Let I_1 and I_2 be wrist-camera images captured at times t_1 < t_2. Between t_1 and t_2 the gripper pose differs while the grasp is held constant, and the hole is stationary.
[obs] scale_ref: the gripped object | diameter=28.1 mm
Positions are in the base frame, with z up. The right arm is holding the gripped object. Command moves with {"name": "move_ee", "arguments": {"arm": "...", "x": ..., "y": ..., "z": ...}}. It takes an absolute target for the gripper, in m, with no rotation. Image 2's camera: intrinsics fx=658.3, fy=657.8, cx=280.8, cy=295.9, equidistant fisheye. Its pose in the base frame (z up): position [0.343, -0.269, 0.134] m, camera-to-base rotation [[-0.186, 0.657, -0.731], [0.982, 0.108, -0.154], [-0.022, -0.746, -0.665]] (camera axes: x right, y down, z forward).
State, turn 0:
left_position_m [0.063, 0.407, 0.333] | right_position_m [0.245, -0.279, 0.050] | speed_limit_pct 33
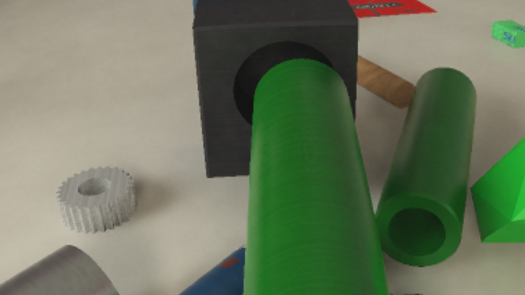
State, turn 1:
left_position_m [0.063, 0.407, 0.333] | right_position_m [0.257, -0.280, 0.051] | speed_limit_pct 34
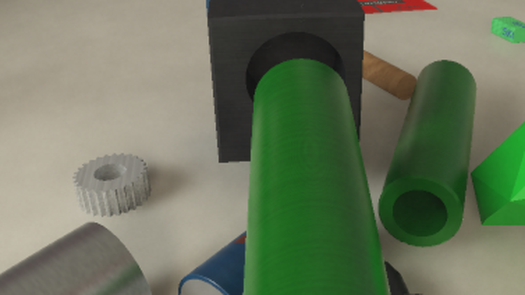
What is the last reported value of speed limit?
34%
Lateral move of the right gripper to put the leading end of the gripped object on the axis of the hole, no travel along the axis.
{"name": "move_ee", "arguments": {"arm": "right", "x": 0.257, "y": -0.280, "z": 0.050}}
